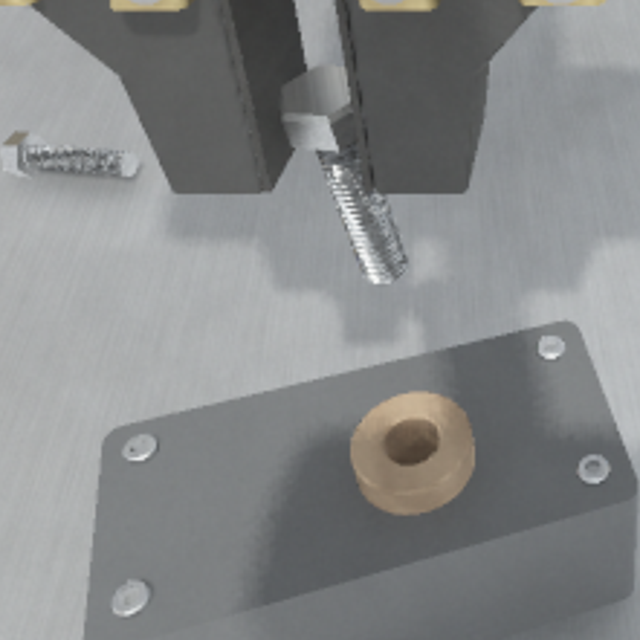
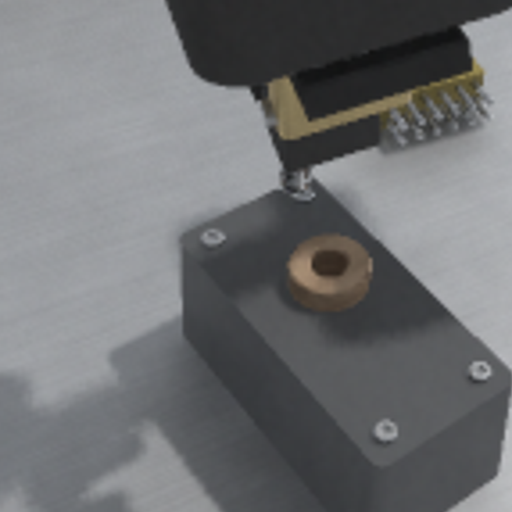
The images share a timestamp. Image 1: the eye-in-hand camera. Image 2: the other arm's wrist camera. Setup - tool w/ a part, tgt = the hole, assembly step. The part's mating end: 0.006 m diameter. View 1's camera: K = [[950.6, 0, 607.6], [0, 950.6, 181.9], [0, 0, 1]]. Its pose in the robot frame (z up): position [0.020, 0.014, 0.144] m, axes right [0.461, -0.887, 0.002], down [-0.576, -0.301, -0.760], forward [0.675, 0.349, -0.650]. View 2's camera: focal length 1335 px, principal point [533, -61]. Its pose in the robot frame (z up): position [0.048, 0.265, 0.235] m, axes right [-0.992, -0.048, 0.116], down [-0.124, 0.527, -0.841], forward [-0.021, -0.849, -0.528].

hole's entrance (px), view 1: [411, 439]

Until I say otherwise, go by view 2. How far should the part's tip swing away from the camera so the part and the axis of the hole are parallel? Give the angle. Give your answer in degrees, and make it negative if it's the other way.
-3
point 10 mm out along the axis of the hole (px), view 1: [401, 394]
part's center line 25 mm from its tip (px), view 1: [332, 116]
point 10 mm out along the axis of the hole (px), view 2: [331, 226]
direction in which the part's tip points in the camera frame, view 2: [-0.20, 0.81, 0.55]
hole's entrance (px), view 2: [330, 262]
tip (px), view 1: [385, 268]
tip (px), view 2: [294, 183]
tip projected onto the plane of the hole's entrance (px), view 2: [291, 276]
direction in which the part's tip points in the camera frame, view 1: [0.07, 0.72, 0.69]

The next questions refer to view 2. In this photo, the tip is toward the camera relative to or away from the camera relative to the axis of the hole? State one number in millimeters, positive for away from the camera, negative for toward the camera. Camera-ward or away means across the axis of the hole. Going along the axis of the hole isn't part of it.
-3.8

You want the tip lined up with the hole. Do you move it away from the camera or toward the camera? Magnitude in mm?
away, 3.8 mm
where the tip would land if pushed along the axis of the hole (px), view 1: [411, 389]

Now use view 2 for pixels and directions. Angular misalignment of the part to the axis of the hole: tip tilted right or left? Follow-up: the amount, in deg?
left, 5 deg

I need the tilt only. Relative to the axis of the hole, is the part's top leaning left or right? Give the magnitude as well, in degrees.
right, 5 deg
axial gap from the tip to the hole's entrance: 24.7 mm

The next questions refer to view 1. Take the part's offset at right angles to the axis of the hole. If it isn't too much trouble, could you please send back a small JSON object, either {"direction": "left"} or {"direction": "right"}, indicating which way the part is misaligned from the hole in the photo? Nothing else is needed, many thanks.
{"direction": "right"}

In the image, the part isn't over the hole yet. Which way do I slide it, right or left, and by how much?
Left, 1.5 mm
